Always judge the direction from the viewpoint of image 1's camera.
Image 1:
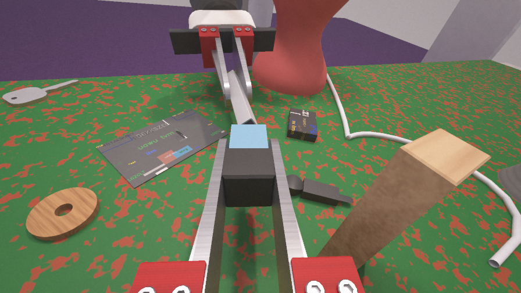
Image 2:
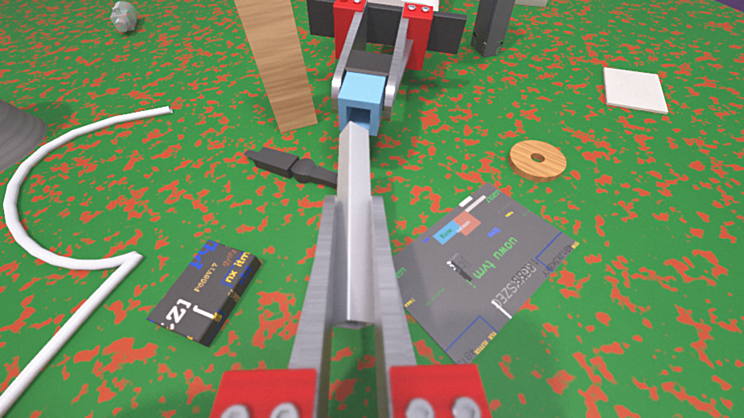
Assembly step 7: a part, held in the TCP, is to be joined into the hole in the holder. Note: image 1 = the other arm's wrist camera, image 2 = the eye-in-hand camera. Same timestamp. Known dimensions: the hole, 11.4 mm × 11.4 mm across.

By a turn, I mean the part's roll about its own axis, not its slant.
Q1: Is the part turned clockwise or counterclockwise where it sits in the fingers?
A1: counterclockwise
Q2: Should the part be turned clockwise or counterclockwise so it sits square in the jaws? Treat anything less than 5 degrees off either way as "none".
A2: clockwise
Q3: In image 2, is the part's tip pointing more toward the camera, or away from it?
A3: away
